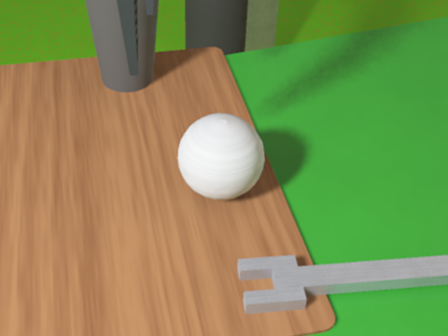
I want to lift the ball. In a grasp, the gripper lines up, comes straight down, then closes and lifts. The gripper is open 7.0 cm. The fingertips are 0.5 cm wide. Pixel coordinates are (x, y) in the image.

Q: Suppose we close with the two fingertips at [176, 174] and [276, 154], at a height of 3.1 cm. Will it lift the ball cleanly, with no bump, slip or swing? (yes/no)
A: yes
